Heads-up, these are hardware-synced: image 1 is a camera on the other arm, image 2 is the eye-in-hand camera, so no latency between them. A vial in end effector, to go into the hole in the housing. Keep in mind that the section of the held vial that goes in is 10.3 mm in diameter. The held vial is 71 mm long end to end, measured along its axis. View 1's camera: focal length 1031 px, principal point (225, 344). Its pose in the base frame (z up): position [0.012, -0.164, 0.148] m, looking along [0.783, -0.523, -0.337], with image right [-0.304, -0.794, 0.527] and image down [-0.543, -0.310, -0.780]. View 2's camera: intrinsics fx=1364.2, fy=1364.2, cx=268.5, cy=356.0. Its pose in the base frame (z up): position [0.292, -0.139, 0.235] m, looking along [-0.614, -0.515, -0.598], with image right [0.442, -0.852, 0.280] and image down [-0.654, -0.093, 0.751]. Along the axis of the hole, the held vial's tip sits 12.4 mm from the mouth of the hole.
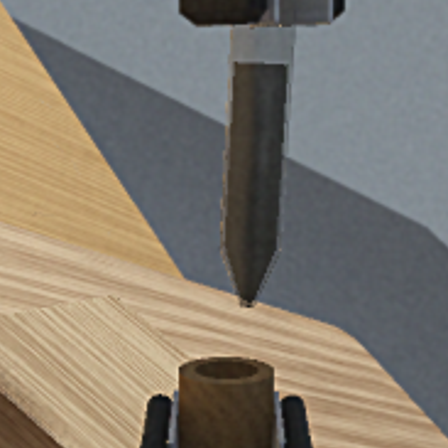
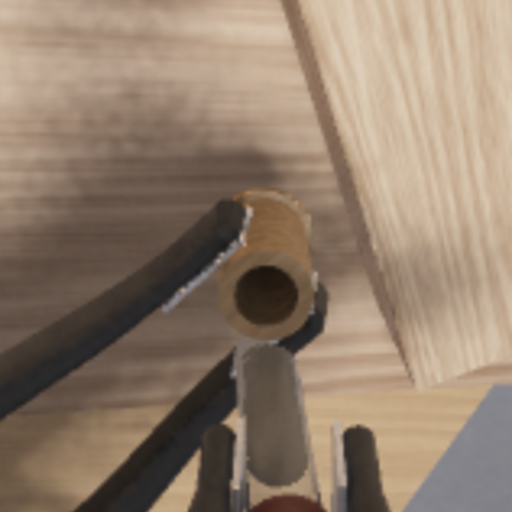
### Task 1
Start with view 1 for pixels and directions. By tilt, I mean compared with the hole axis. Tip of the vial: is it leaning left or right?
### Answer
Left.
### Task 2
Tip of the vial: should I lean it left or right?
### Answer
Right.
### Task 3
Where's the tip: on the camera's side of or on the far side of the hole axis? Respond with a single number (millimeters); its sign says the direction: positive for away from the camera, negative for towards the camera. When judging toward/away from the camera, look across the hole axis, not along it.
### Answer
-3.7
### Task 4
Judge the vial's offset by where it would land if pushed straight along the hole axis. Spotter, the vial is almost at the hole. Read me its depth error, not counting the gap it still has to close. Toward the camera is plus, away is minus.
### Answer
+3.7 mm
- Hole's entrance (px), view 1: (226, 369)
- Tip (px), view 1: (246, 305)
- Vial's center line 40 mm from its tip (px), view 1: (261, 59)
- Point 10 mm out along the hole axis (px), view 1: (226, 314)
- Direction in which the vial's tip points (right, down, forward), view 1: [-0.05, 0.97, 0.25]
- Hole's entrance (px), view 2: (266, 296)
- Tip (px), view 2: (264, 349)
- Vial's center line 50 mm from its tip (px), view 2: (282, 498)
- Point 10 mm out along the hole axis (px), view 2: (266, 316)
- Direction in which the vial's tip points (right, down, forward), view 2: [-0.05, -0.41, 0.91]
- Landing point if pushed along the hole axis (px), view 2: (264, 322)
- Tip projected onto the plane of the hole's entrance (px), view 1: (246, 376)
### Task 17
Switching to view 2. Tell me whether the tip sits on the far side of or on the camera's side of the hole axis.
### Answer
Far side
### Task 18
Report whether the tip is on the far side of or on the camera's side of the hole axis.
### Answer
Far side
